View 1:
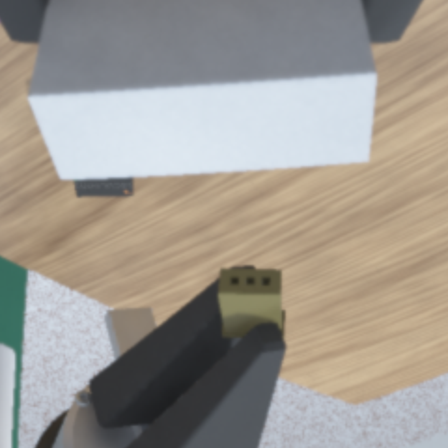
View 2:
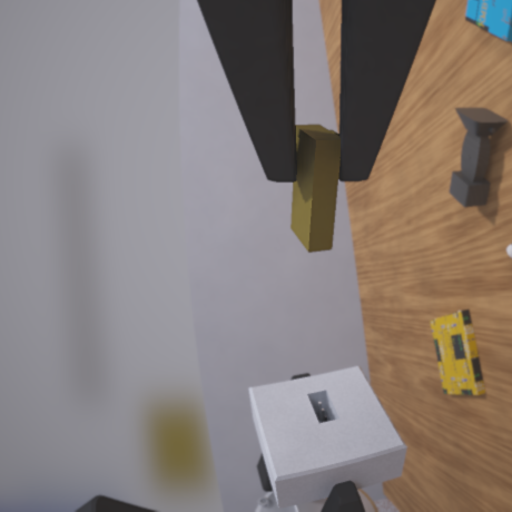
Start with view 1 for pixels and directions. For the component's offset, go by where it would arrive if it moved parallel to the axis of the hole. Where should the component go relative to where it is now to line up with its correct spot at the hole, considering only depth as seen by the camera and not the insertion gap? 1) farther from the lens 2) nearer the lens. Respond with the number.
1

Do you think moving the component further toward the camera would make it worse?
Yes

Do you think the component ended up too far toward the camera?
Yes

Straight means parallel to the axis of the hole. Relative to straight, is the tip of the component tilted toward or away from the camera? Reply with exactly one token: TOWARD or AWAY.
TOWARD

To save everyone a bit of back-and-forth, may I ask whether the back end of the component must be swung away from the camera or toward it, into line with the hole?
Toward

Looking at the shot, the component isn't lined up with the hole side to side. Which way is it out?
Left

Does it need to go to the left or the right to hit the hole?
right

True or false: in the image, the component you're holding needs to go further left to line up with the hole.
False
